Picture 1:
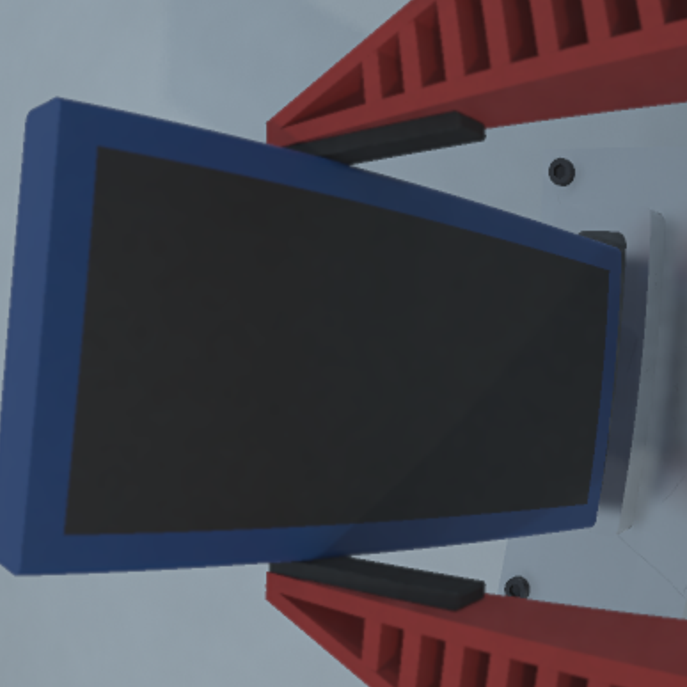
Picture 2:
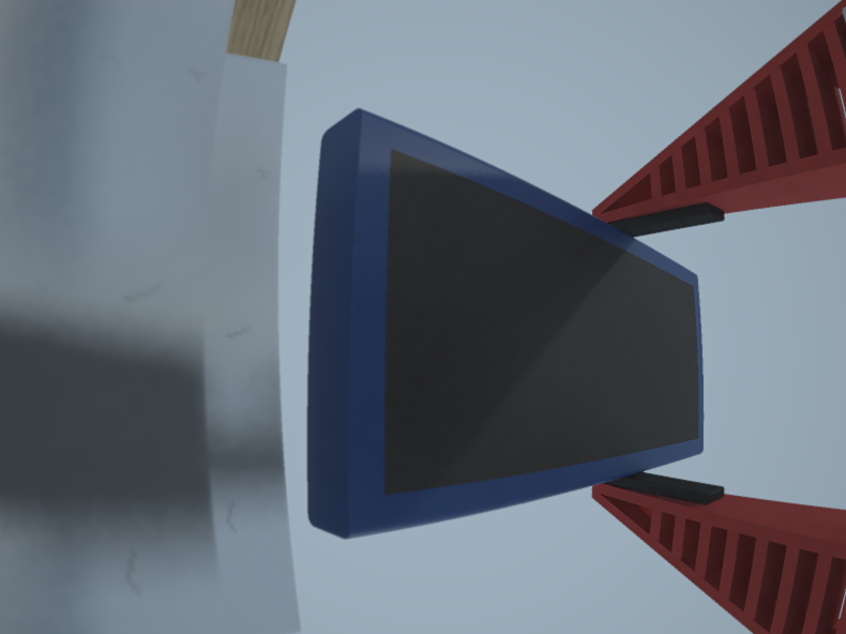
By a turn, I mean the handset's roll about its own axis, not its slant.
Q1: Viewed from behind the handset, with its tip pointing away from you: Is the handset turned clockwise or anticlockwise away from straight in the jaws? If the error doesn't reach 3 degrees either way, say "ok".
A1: clockwise
